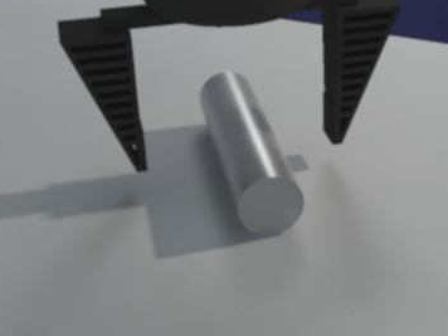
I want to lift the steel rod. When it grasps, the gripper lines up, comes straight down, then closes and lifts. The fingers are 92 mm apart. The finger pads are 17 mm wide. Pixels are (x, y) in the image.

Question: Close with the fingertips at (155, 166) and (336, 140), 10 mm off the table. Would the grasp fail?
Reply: No
